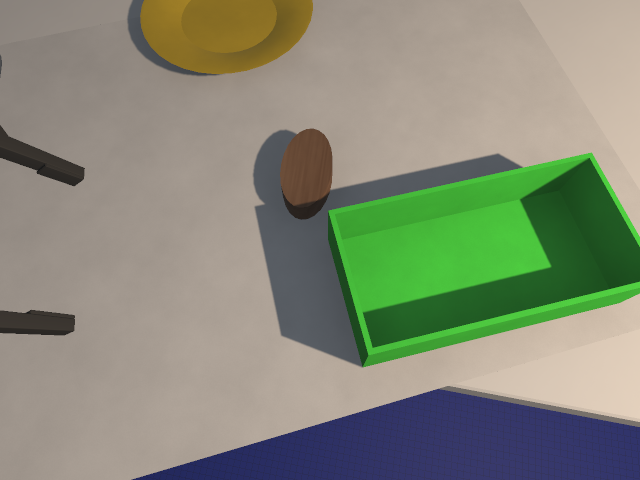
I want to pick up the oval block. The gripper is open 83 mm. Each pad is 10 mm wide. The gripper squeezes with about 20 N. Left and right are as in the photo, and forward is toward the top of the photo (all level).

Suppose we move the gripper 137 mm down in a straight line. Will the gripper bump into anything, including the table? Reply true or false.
true
